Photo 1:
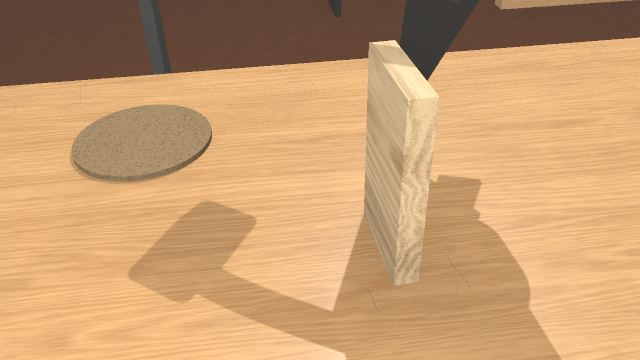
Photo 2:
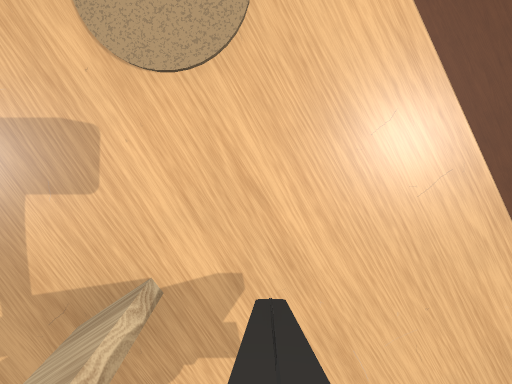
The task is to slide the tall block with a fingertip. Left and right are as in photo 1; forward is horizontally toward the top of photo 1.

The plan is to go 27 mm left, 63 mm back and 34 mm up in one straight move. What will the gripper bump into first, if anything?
The tall block
